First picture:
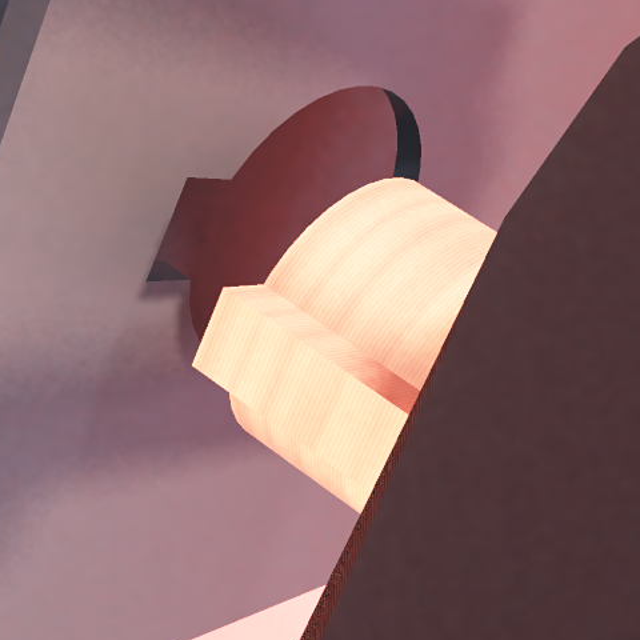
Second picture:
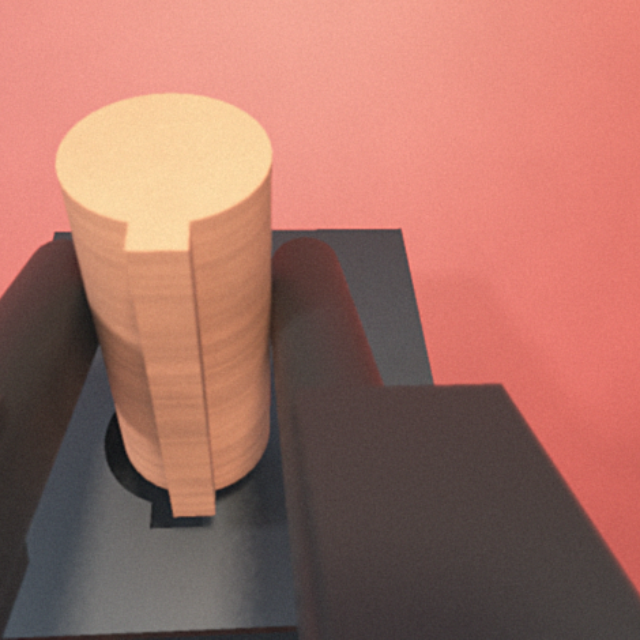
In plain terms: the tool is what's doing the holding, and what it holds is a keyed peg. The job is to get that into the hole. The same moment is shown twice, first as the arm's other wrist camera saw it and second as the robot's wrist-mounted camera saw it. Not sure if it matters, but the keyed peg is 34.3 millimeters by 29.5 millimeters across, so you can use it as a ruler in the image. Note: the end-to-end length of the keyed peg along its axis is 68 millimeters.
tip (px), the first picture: [341, 311]
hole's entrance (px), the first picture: [314, 230]
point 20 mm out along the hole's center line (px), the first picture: [463, 332]
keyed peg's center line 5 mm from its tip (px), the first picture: [380, 337]
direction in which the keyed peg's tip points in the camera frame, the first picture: [-0.81, -0.52, 0.26]
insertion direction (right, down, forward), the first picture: [-0.80, -0.53, 0.28]
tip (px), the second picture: [197, 427]
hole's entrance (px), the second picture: [180, 436]
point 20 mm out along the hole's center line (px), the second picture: [173, 382]
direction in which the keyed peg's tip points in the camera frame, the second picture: [-0.03, 0.67, 0.74]
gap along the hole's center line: 8.7 mm
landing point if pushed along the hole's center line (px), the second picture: [199, 449]
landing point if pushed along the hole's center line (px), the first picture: [277, 266]

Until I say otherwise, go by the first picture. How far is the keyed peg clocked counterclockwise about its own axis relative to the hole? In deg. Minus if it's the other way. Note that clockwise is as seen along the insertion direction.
0

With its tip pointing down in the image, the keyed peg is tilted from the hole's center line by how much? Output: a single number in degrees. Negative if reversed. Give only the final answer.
+1

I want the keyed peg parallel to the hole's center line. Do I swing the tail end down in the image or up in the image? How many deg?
1 degree down

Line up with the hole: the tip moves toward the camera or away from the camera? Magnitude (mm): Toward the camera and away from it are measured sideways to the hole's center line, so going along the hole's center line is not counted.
1.6 mm away

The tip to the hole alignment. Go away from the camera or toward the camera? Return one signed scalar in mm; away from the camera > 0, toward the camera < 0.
+1.6

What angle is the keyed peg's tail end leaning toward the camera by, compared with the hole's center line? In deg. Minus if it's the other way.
-1

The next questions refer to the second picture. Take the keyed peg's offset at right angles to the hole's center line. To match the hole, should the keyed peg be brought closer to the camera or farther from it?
Farther

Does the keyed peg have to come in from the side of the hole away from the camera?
No
